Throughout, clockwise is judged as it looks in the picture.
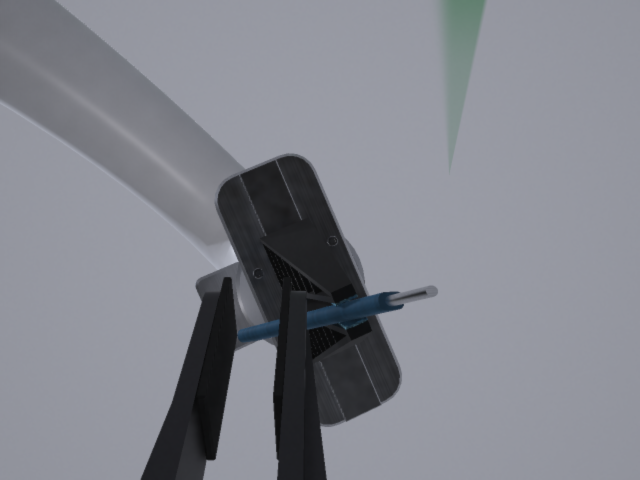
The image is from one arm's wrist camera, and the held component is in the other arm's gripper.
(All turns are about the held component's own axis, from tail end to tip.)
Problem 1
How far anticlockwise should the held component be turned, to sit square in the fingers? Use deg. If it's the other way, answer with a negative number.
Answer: 19.4
